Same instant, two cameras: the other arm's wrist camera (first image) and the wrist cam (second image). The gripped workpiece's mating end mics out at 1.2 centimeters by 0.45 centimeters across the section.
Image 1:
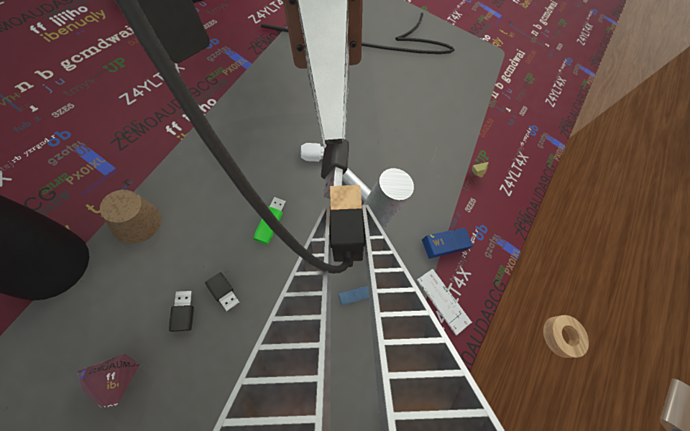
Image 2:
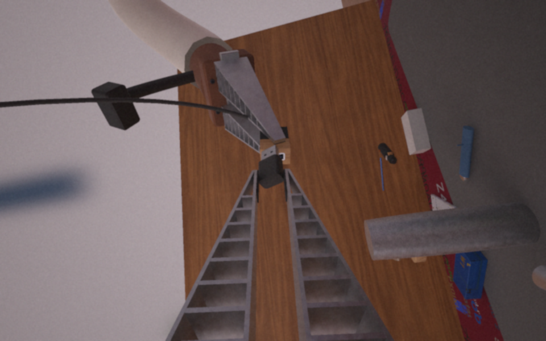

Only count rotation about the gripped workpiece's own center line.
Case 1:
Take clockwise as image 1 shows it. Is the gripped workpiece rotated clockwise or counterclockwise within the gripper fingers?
Clockwise
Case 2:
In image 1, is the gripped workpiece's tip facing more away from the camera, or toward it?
Toward
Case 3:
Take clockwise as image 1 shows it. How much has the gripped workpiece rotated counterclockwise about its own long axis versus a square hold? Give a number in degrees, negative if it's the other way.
-30
